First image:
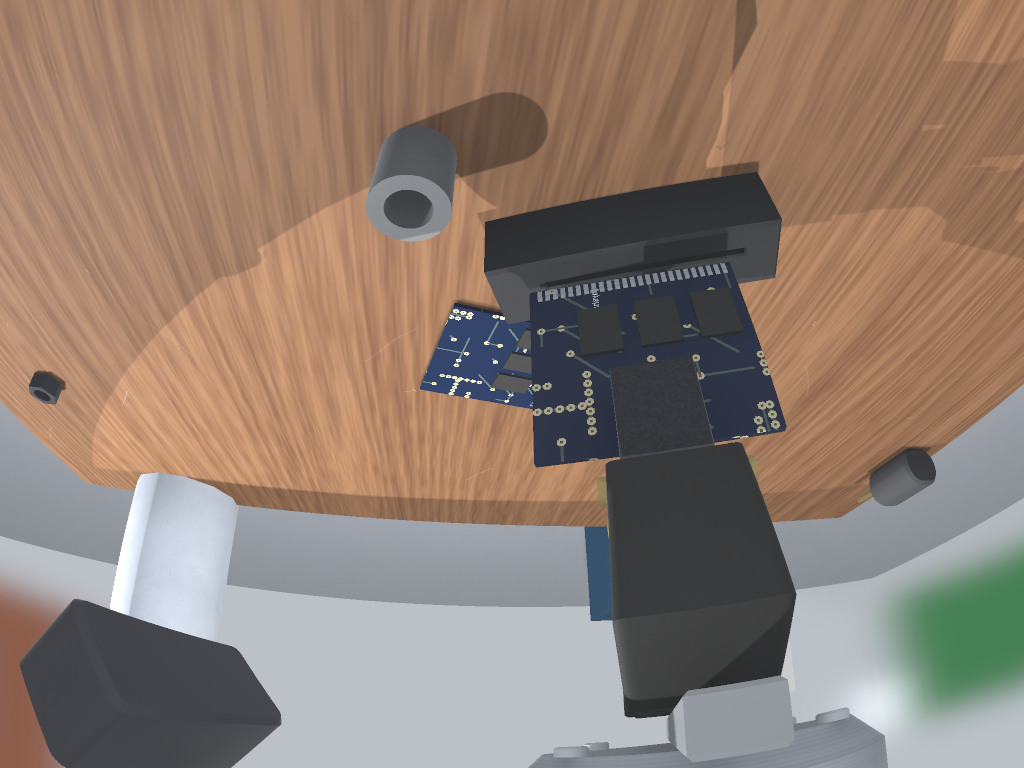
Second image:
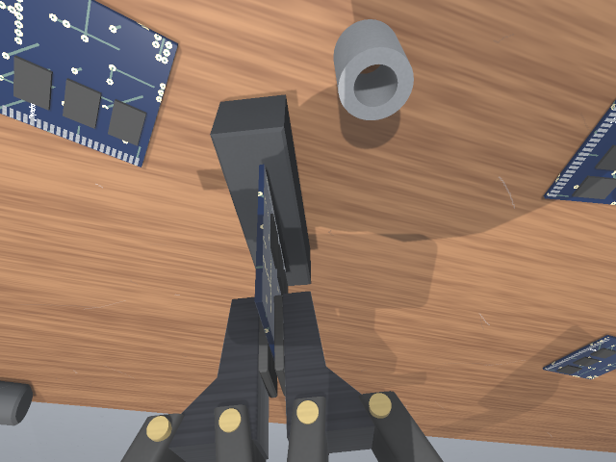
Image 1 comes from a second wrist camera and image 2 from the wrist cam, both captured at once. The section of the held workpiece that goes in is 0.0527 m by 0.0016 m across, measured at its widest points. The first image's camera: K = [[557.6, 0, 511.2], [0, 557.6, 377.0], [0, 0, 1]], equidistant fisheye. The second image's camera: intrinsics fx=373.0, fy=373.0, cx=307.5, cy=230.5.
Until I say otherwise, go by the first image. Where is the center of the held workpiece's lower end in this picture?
x=630, y=278
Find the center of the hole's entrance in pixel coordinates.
x=646, y=267
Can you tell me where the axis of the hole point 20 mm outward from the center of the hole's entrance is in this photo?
x=660, y=328
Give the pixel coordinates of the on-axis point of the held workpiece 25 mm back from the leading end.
x=645, y=353
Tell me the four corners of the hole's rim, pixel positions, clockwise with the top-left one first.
x=547, y=283, x=744, y=249, x=743, y=254, x=548, y=288
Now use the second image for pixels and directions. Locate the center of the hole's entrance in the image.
x=277, y=229
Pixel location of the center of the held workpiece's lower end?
x=274, y=224
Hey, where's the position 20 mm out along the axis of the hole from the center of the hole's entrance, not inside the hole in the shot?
x=274, y=272
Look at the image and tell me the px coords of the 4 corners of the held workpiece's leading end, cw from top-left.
x=259, y=166, x=264, y=165, x=285, y=269, x=281, y=269
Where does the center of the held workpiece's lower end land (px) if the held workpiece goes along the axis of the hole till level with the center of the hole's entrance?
x=274, y=220
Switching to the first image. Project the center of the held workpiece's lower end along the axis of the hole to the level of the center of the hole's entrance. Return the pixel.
x=628, y=271
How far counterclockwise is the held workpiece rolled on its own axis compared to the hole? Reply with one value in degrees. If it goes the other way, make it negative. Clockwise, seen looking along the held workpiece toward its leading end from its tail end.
-2
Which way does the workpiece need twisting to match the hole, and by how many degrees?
Counterclockwise, 2°
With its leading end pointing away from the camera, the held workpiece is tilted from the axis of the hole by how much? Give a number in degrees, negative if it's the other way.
3
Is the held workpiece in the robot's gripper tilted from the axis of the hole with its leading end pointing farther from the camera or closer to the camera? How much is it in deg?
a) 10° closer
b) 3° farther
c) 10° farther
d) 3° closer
b
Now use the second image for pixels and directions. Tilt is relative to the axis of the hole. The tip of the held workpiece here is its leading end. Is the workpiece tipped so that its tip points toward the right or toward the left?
Its tip points toward the left.
